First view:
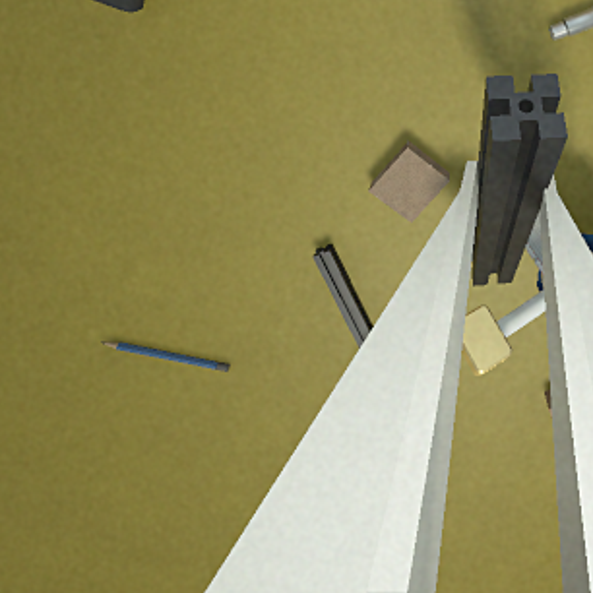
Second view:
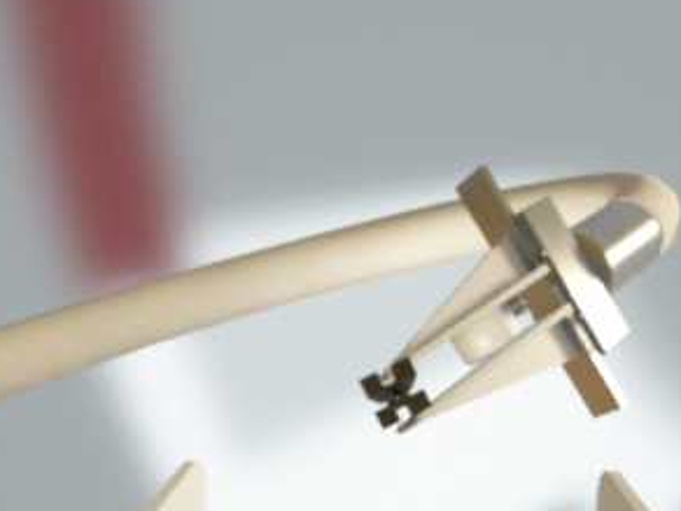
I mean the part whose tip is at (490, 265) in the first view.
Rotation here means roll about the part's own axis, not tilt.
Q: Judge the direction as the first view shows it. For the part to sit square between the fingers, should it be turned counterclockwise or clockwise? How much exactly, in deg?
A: clockwise, 7 degrees
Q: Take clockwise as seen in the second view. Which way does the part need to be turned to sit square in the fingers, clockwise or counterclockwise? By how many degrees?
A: counterclockwise, 7 degrees
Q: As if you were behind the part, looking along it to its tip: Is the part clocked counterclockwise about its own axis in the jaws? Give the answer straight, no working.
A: yes
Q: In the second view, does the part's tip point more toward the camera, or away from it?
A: toward
